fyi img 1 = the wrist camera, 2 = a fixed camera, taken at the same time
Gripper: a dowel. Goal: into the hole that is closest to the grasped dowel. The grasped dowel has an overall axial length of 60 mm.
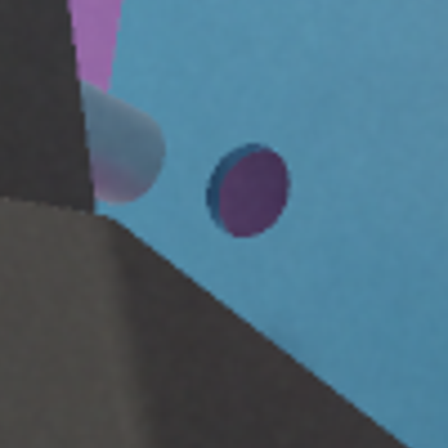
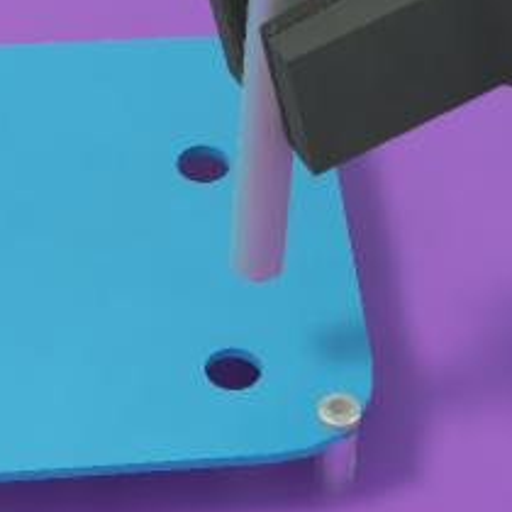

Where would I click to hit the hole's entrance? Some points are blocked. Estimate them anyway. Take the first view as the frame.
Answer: (247, 190)

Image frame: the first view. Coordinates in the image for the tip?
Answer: (122, 155)

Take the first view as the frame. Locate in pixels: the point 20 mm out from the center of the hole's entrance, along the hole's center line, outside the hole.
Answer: (94, 111)

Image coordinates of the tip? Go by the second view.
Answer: (256, 263)

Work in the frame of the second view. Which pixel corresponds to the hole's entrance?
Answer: (233, 369)

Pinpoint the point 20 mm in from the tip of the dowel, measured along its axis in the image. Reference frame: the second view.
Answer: (266, 140)

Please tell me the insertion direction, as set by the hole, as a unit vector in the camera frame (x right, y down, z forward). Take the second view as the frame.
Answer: [-0.09, 0.67, 0.74]

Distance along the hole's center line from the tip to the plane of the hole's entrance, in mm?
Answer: 18 mm

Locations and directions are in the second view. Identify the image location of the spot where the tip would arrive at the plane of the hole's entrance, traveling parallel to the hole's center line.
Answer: (252, 360)

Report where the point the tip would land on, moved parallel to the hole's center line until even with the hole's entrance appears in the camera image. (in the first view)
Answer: (258, 223)

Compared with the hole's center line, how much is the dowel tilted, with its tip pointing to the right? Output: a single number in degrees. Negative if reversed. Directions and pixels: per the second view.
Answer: -1

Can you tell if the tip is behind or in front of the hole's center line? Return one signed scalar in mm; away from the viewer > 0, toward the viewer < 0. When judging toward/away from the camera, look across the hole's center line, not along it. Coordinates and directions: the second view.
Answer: 2

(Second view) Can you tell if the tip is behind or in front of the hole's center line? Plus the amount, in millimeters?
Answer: 2 mm behind

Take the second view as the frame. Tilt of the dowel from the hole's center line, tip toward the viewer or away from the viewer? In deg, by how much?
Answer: 3 degrees toward

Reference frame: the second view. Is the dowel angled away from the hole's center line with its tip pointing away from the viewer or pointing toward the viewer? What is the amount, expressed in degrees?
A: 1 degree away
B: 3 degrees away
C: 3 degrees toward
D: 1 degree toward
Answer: C

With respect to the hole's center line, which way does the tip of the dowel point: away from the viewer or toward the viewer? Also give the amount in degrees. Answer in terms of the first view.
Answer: 3 degrees away
